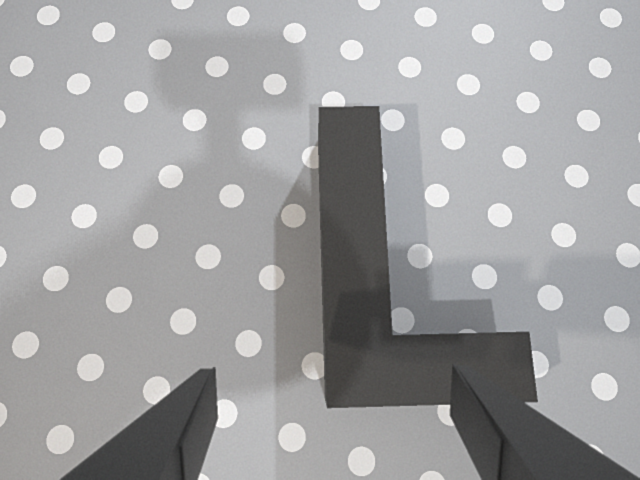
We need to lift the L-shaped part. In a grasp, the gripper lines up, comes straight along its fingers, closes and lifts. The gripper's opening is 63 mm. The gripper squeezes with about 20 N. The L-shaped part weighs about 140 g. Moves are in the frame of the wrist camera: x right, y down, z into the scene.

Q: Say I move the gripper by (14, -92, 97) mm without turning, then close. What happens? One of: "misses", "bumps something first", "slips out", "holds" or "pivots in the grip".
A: holds
